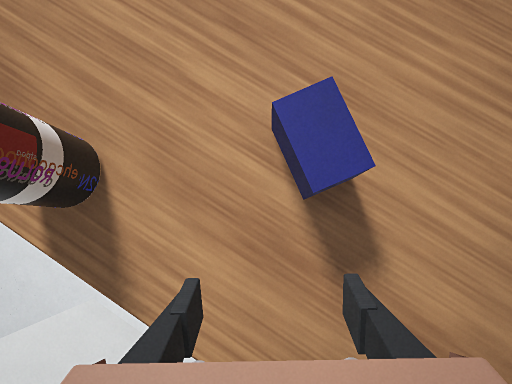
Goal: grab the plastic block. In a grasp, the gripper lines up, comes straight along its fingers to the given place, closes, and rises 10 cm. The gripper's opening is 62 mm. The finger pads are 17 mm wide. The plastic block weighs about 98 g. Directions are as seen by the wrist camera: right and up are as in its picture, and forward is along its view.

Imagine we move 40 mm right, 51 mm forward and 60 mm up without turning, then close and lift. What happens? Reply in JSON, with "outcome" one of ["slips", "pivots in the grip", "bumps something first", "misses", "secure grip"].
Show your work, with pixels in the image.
Open fingertips: [282, 170] and [386, 166]
Their height above the table: 36 mm
Way in: clear.
The fingers overlap it by 18 mm from their tips.
Width at the pads: 44 mm
Once gripped, the pads press on it about 10° from head-on.
Weight: about 98 g
Center of mass: [316, 144]
The pads can hold that.
Answer: {"outcome": "secure grip"}

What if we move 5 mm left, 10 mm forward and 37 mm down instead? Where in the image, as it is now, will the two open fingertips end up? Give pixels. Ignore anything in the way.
[194, 369] and [325, 367]

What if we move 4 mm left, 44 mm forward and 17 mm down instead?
[208, 301] and [315, 299]

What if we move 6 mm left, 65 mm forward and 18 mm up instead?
[209, 236] and [305, 233]

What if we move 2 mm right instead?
[207, 298] and [348, 294]

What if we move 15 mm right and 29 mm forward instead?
[238, 279] and [355, 276]

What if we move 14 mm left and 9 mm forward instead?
[175, 291] and [306, 287]

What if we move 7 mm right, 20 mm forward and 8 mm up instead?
[222, 268] and [345, 264]
